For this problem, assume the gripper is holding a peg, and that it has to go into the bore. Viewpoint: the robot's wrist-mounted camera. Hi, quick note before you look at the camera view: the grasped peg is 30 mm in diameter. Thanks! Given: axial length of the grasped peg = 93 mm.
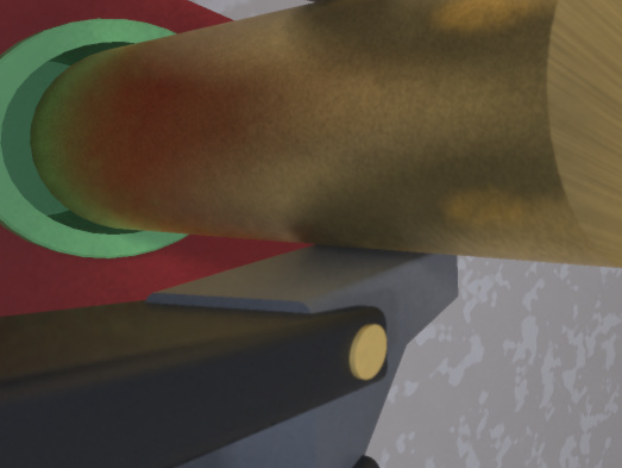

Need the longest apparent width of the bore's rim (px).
228
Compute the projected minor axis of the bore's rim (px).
191
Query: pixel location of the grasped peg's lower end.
[145, 137]
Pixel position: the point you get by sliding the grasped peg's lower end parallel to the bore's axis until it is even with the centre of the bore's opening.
[138, 137]
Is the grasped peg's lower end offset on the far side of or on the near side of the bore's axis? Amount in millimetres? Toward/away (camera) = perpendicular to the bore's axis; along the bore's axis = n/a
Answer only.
1.4 mm to the far side
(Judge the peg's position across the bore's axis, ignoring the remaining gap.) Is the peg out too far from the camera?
Yes
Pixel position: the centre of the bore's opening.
[128, 137]
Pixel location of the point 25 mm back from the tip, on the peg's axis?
[230, 131]
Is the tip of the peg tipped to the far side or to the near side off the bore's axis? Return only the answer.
near side
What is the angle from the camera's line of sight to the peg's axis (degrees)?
24
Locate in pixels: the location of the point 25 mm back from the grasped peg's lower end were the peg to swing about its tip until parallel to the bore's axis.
[220, 137]
